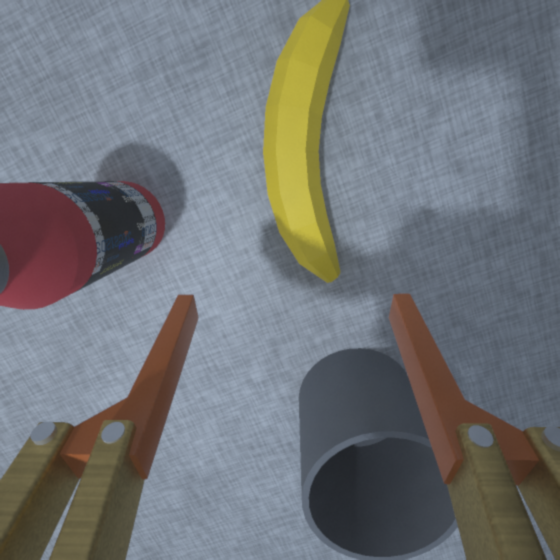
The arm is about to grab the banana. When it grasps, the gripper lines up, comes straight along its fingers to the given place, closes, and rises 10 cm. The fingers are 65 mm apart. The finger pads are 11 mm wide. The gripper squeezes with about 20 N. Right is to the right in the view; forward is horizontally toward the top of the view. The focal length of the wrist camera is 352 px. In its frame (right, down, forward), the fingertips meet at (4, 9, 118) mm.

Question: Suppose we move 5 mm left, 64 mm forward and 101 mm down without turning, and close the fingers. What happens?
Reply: It's held firmly, and lifts cleanly.
